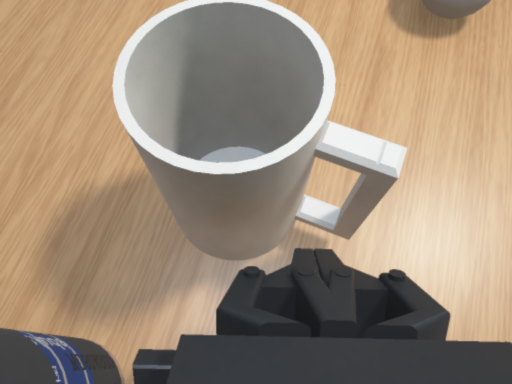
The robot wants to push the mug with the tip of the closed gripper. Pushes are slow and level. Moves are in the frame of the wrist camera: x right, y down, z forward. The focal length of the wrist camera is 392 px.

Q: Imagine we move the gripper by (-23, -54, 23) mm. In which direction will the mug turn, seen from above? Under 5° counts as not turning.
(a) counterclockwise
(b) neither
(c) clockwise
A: b

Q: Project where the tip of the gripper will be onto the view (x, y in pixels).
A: (244, 131)

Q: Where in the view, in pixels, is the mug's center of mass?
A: (246, 165)

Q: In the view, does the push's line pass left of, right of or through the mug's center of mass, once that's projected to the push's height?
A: Through it

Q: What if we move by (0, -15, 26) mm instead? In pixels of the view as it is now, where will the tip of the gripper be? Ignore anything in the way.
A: (302, 230)

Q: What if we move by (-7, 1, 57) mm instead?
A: (279, 254)

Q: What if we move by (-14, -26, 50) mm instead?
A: (266, 200)

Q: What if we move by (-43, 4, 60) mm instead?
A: (207, 260)

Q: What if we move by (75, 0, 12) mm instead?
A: (508, 273)

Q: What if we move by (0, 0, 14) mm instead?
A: (306, 272)
